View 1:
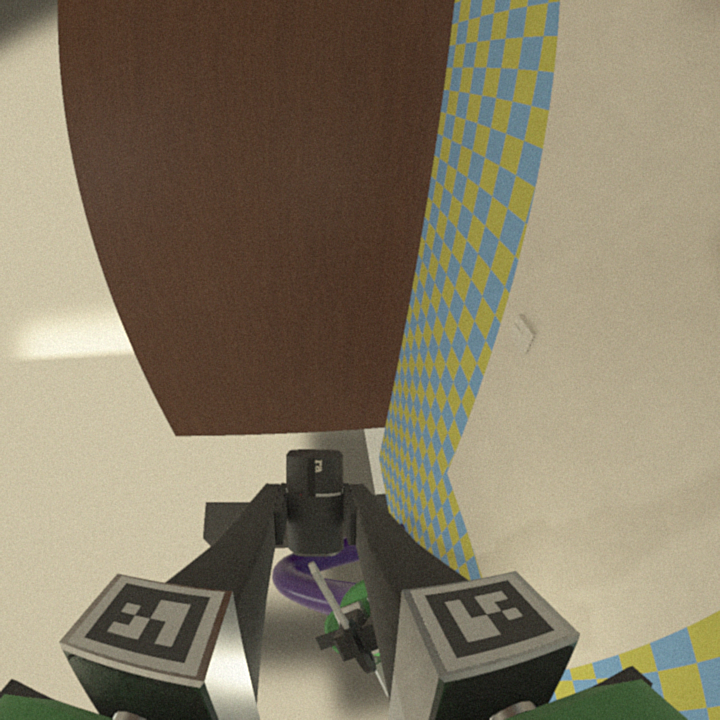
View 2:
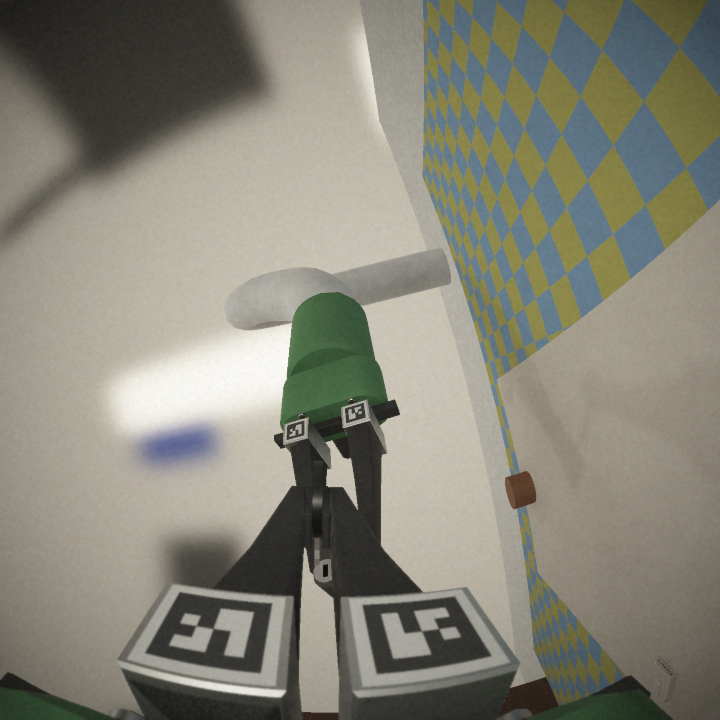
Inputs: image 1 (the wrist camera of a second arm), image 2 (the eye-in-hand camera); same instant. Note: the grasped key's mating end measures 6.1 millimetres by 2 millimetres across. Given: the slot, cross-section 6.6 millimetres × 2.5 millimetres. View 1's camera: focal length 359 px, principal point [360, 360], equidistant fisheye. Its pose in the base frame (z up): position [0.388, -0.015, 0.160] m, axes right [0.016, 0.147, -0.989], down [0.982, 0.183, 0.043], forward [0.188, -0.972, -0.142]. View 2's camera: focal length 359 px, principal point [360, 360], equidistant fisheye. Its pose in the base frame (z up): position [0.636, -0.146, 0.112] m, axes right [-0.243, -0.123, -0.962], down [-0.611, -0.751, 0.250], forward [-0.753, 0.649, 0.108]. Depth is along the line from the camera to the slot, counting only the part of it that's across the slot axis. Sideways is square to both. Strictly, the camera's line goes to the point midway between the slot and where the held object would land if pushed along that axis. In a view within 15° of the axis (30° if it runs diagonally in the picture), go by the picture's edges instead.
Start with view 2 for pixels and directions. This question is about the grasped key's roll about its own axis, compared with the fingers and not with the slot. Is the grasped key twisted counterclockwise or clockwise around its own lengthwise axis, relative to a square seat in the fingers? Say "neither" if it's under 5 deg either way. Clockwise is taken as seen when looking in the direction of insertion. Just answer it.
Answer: neither
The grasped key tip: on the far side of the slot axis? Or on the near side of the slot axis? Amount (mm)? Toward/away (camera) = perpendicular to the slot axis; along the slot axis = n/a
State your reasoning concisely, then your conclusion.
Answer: View 2: leading end at [317, 563], slot at [325, 570]
View 1: leading end at [310, 563], slot at [308, 539]
Let g be the gap along the axis, d the offset away from view 2's camera, and s the offset to the right in view 2
s ≈ -0.5 mm
In view 2 it looks 4.6 mm out along the axis: 0.57 g + 0.82 d = 4.6
In view 1 it looks 9.5 mm out along the axis: 0.94 g + 0.26 d + 0.23 s = 9.5
Solving: g = 10.7 mm, d = -1.9 mm
So: near side, 1.9 mm
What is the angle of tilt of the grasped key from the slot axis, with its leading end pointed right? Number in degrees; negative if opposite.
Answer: -20
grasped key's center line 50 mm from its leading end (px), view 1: [365, 654]
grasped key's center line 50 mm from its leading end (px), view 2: [317, 489]
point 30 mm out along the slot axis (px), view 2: [295, 540]
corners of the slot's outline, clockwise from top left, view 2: [323, 564], [328, 564], [328, 576], [323, 577]
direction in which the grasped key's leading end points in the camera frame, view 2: [-0.09, 0.88, 0.46]
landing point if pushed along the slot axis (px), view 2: [327, 573]
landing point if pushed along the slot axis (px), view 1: [310, 538]
